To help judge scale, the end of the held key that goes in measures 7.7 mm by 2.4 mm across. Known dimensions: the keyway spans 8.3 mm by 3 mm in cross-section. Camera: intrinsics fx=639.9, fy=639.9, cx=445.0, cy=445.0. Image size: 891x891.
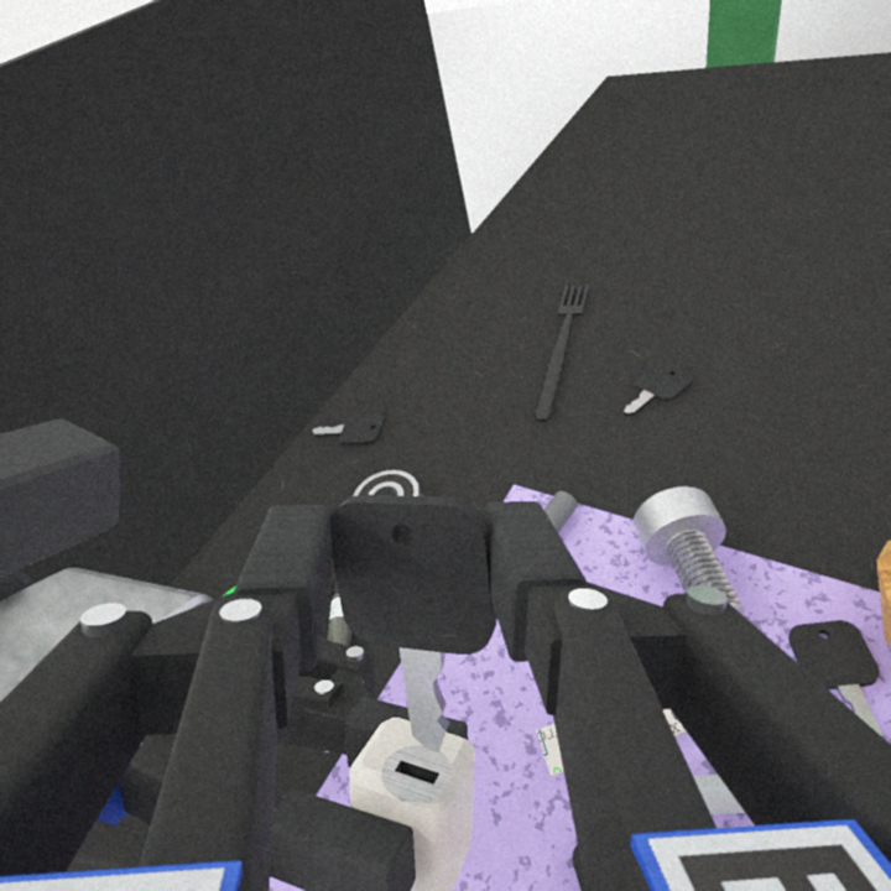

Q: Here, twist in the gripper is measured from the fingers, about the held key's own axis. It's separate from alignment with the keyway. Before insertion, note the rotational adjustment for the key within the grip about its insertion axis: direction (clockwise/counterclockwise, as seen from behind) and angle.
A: Counterclockwise, 23°
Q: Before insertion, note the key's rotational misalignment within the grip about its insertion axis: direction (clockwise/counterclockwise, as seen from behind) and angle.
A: Clockwise, 23°
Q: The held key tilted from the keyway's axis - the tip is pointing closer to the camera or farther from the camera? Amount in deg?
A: 0 degrees
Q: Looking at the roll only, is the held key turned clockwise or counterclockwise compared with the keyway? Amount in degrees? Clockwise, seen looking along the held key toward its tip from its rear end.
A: 4 degrees counterclockwise
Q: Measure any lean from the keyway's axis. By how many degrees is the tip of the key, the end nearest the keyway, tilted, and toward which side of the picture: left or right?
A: 7° to the right
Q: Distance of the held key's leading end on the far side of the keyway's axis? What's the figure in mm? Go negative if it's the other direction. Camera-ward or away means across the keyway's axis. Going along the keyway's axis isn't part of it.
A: -0.3
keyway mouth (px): (416, 772)
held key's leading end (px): (435, 746)
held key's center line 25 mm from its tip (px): (420, 632)
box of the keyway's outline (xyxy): [393, 760, 440, 785]
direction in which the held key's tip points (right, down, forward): [0.10, 0.95, 0.31]
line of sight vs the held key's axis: 47 degrees
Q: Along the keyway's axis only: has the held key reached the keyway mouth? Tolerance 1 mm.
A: no
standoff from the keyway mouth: 6.4 mm
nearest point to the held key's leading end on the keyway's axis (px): (417, 745)
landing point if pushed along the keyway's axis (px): (434, 773)
